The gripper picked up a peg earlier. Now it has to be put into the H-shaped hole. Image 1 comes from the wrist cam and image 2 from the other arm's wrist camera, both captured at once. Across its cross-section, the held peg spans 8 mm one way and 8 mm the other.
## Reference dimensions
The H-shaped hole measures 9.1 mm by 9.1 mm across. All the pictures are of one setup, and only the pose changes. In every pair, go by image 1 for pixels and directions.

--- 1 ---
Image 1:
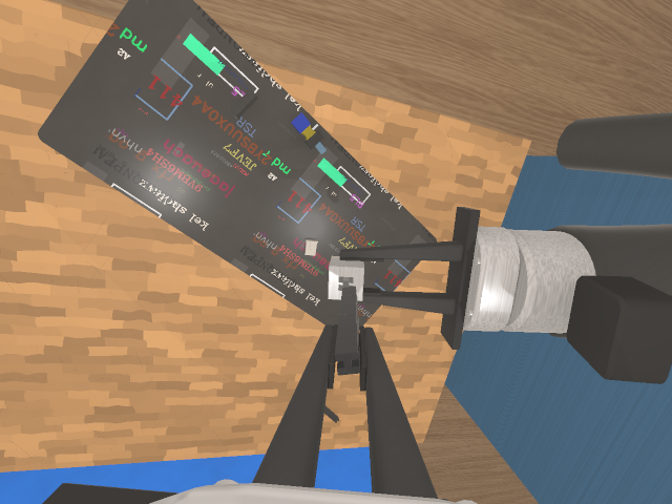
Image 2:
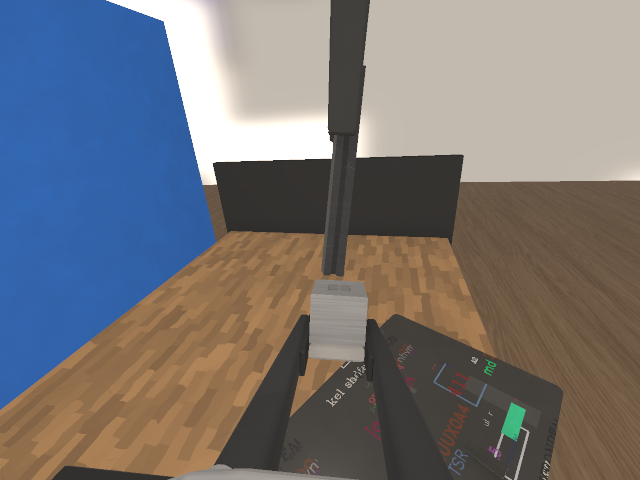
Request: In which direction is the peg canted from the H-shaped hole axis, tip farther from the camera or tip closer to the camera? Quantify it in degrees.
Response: farther, 3°
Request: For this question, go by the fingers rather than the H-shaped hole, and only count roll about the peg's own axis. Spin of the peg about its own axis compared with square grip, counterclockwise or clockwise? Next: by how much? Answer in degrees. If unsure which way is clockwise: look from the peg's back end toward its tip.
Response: counterclockwise, 11°
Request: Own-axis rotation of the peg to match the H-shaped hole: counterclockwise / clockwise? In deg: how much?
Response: clockwise, 11°
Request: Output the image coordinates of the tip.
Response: [350, 293]

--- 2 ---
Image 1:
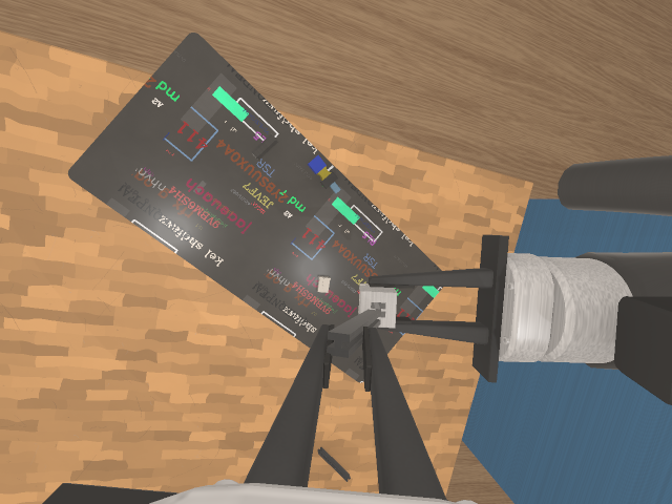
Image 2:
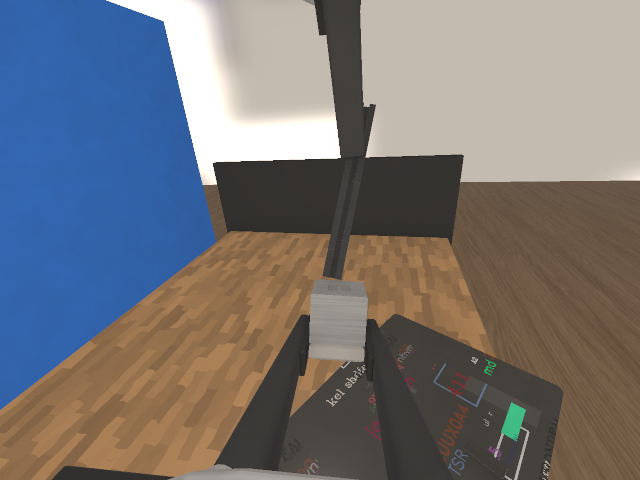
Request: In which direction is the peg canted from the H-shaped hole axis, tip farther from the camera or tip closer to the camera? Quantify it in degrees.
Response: farther, 13°
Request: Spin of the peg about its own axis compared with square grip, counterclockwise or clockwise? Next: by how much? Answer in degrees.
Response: clockwise, 1°
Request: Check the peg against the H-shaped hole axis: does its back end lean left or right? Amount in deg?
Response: left, 10°
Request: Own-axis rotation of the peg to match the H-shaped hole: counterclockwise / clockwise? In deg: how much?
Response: 0°
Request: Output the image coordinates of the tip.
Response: [374, 316]

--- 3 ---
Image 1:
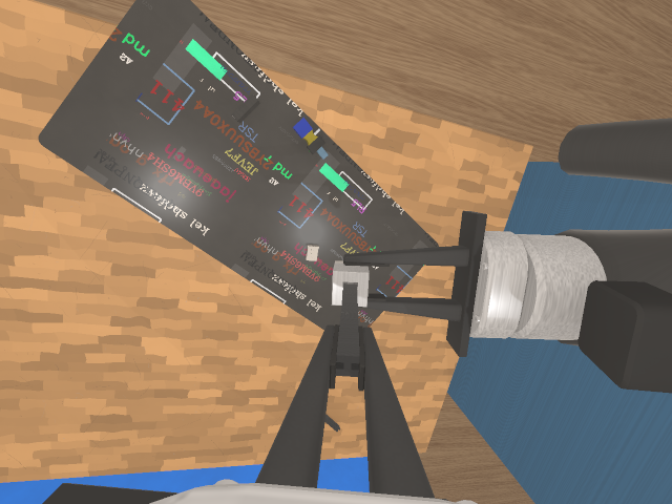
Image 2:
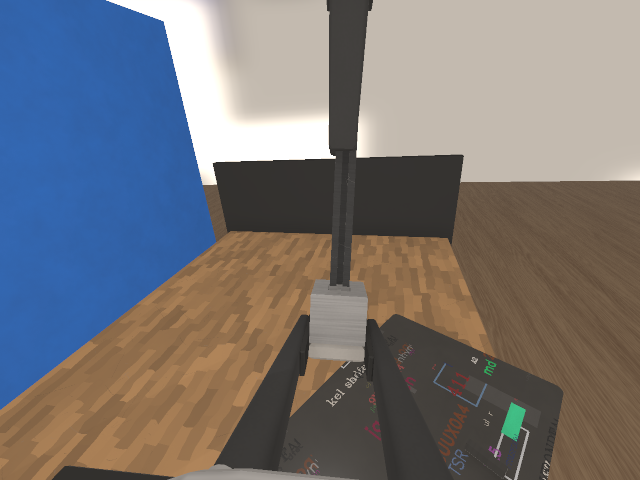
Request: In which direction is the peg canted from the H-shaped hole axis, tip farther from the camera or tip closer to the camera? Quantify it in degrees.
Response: 0°
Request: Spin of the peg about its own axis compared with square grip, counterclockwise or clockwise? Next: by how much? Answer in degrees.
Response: 0°
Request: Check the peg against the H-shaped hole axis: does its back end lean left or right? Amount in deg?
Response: 0°
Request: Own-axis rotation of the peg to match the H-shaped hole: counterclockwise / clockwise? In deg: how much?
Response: 0°
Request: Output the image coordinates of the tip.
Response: [350, 290]

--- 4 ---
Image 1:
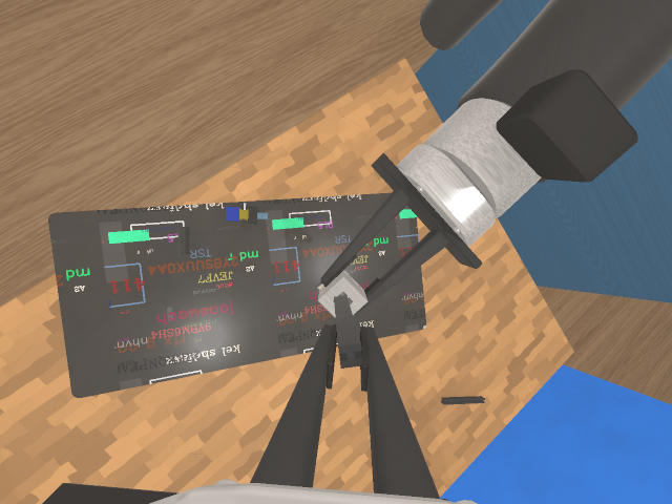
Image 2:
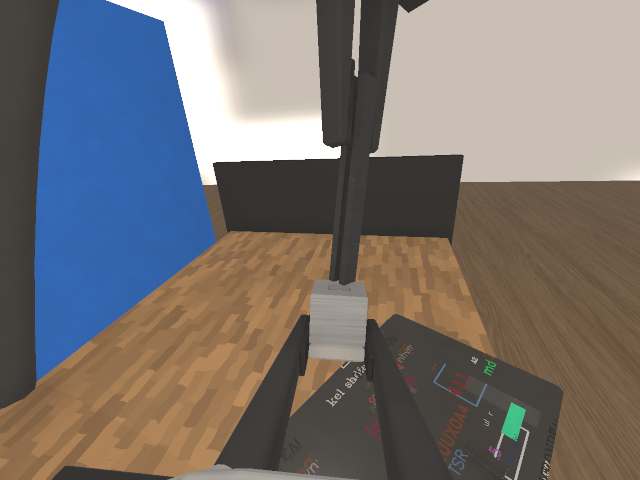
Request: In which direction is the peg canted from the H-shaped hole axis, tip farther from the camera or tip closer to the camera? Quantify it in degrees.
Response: farther, 5°
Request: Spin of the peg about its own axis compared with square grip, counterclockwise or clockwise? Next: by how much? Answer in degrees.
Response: counterclockwise, 10°
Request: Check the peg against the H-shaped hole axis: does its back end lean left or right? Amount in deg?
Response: right, 2°
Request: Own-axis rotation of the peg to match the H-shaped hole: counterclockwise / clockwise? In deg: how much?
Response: counterclockwise, 37°
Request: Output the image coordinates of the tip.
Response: [341, 302]

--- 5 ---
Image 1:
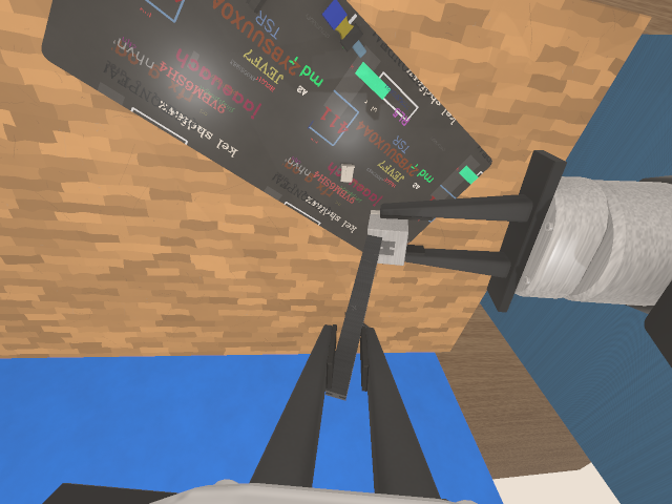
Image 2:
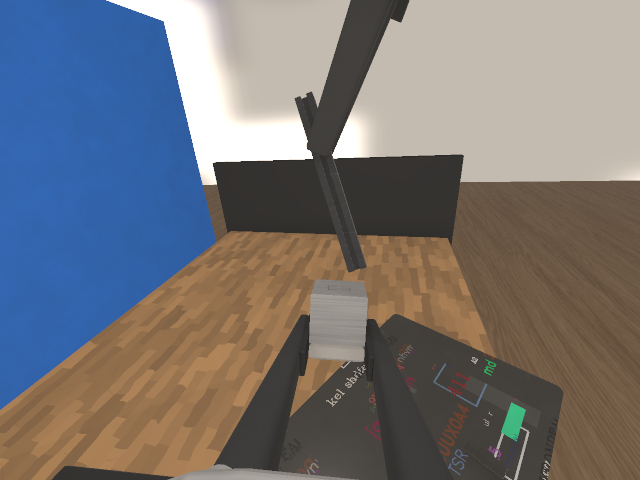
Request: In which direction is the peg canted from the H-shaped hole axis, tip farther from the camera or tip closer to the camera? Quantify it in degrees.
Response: closer, 20°
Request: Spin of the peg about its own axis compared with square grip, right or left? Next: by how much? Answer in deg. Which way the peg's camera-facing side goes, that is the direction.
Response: 0°
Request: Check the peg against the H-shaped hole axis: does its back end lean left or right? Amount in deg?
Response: left, 6°
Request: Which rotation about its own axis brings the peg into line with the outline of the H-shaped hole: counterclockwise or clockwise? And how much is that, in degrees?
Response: counterclockwise, 4°
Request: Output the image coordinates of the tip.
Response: [374, 241]
